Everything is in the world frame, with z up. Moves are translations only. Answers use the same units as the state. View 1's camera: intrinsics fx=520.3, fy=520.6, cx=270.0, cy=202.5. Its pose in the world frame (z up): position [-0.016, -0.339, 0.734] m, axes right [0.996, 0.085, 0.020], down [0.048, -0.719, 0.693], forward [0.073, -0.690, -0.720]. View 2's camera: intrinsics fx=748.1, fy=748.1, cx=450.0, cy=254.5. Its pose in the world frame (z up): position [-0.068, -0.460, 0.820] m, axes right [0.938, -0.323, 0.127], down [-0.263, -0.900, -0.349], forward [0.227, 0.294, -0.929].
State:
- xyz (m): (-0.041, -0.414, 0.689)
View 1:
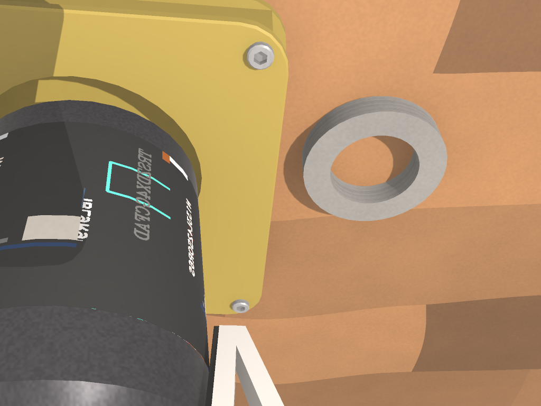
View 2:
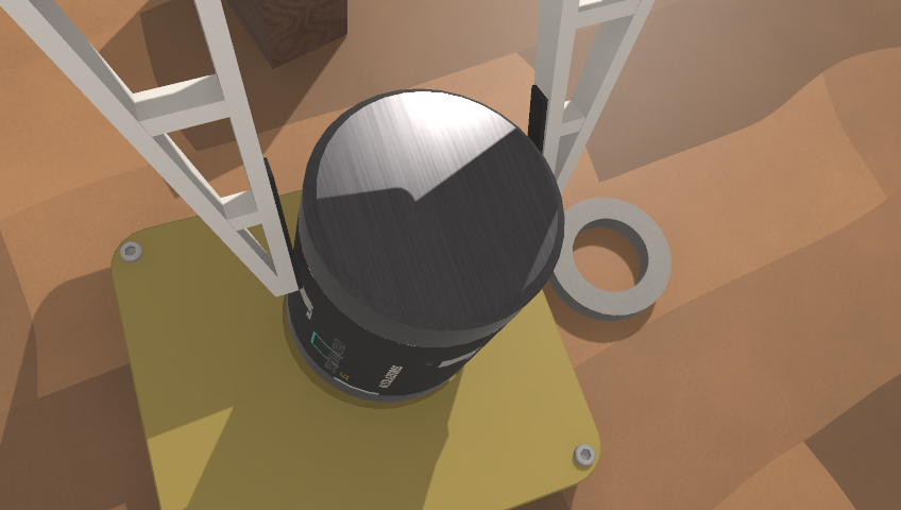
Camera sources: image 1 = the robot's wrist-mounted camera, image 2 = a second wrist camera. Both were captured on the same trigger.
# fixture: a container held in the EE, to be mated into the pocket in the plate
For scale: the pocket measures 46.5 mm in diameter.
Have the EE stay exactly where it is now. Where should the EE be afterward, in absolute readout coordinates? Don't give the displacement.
(-0.041, -0.414, 0.689)
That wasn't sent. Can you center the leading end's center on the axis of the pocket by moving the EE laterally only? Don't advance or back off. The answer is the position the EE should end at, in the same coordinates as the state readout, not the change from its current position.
(-0.041, -0.413, 0.689)
